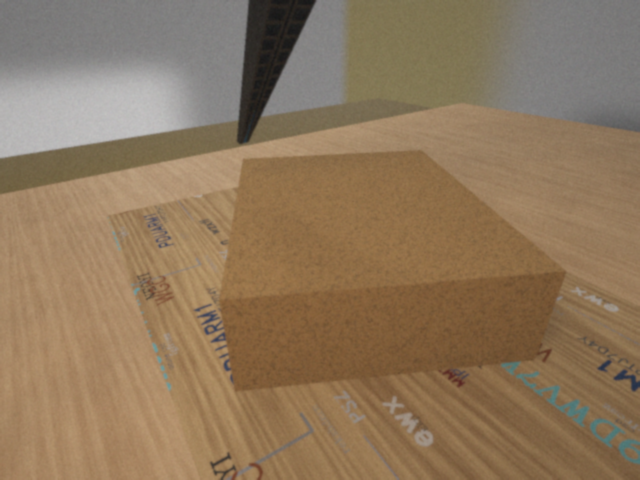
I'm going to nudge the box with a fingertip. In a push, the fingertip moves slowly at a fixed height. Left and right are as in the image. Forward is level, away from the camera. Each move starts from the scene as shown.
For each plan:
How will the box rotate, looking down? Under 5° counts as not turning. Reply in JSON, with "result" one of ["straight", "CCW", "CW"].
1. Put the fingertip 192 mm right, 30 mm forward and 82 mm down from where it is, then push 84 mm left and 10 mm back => {"result": "CCW"}
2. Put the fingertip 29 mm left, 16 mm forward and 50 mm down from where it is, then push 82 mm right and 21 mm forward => {"result": "CW"}
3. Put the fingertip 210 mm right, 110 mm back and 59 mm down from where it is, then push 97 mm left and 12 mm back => {"result": "CW"}
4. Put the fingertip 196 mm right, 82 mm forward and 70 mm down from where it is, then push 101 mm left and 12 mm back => {"result": "CCW"}
